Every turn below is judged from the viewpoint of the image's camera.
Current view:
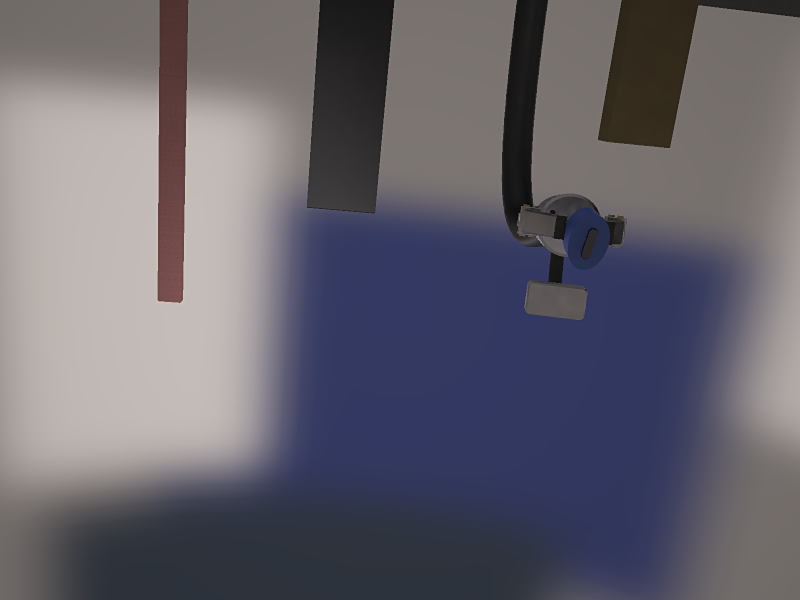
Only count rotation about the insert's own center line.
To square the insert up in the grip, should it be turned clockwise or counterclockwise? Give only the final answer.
counterclockwise
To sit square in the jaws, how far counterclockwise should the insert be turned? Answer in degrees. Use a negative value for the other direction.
9
